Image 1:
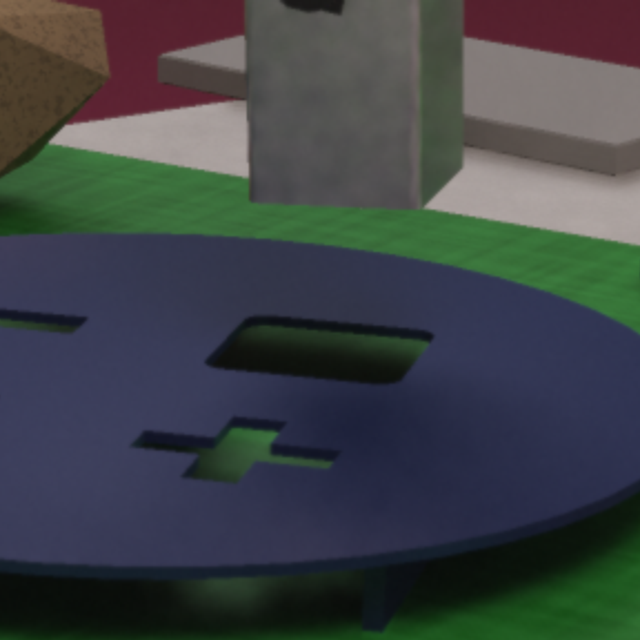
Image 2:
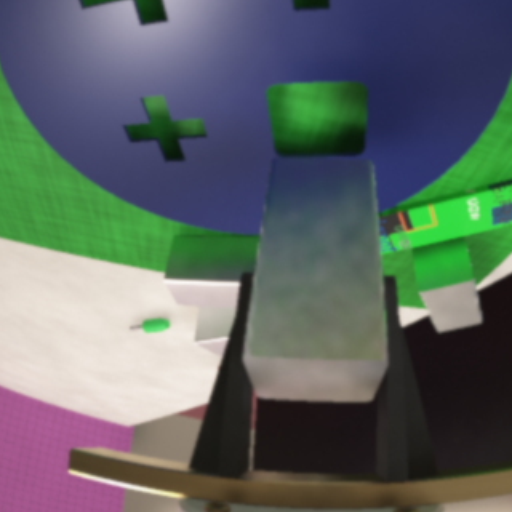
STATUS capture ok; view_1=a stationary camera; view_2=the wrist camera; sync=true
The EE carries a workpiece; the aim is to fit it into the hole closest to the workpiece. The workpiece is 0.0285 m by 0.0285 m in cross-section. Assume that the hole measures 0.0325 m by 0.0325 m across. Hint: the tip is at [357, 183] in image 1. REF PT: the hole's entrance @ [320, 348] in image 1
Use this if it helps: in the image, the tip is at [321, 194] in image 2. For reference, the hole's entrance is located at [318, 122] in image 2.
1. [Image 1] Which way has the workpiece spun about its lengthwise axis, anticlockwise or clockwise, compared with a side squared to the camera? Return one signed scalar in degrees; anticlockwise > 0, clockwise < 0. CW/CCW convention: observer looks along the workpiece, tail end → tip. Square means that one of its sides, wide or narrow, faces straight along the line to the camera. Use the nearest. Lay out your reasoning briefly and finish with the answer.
Across its tip, its midline runs from [272, 180] to [444, 187]
Square to the camera, that would run from [268, 186] to [447, 180]
So it's rolled about 16° clockwise
Answer: -16
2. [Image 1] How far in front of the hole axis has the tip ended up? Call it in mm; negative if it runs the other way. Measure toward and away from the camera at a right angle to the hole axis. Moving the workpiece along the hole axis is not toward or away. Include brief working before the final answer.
Image 1: tip at [357, 183], hole at [320, 348]
Image 2: tip at [321, 194], hole at [318, 122]
Let g be the gap along the axis, d the offset away from image 1's camera, and s the offset to the right in image 1
s ≈ 4.8 mm
In image 1 it looks 26.5 mm out along the axis: 0.96 g + 0.29 d = 26.5
In image 2 it looks 1.0 mm across the axis (right is positive): 0.97 d + 0.26 s = 1.0
Solving: g = 27.7 mm, d = -0.3 mm
Answer: 0.3
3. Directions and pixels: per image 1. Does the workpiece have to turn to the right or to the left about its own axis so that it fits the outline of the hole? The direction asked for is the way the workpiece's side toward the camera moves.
Right
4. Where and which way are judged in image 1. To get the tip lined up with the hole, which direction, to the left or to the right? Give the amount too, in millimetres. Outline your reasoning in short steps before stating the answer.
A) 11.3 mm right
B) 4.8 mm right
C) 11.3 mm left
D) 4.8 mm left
Tip at [357, 183], hole at [320, 348]
Gap along the axis ≈ 27.8 mm
Pushed straight in, it lands at [350, 350]
Its miss has a component of 29.5 px to the right
Scale that way ≈ 6.14 px/mm
Offset = 29.5 / 6.14 = 4.8 mm
Answer: D
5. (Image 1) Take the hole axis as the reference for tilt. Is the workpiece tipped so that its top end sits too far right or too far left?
left
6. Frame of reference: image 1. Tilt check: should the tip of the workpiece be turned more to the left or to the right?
left
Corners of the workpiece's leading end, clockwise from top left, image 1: [246, 202], [298, 158], [466, 165], [420, 210]
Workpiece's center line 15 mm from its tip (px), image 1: [356, 91]
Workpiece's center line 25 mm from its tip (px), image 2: [319, 263]
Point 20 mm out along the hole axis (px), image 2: [318, 164]
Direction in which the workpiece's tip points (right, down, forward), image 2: [0.05, -0.74, 0.68]
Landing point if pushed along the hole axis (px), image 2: [321, 133]
